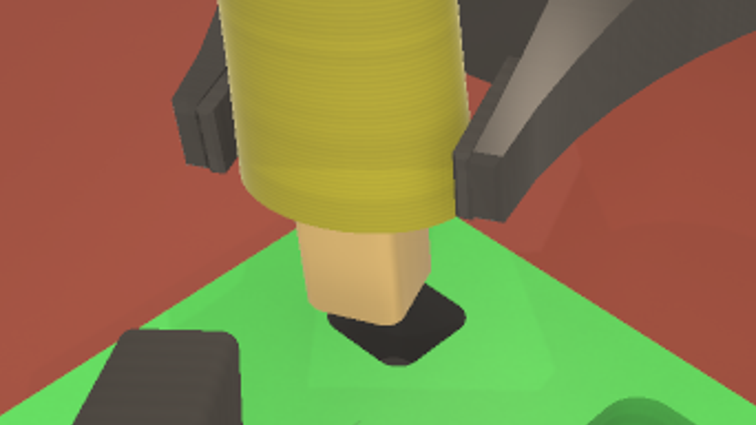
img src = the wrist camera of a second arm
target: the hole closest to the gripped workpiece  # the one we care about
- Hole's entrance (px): (396, 316)
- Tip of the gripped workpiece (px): (370, 286)
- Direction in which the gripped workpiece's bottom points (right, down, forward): [0.05, 0.67, 0.74]
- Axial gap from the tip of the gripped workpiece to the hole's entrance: 6.7 mm
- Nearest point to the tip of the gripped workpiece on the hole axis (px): (397, 276)
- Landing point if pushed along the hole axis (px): (370, 326)
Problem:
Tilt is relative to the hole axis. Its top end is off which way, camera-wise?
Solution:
Away from the camera.
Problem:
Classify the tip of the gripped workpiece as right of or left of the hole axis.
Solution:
Left
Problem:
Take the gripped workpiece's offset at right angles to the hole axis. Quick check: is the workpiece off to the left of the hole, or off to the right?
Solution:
It's off to the left.
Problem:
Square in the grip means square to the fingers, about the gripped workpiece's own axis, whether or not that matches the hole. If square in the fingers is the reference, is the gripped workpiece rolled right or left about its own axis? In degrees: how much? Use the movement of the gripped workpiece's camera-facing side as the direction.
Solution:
Left, 2°
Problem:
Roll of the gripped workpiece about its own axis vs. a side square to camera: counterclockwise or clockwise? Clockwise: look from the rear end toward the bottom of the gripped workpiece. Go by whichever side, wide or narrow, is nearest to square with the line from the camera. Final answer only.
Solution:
Clockwise
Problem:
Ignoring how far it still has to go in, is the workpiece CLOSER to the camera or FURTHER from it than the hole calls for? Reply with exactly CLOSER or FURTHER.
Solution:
CLOSER
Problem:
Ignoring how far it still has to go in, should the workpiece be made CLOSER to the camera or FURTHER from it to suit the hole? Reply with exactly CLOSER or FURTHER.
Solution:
FURTHER
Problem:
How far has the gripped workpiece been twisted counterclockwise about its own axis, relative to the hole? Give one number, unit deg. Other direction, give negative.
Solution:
21
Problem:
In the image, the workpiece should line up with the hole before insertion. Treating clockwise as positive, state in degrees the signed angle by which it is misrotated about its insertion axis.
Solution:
-21°
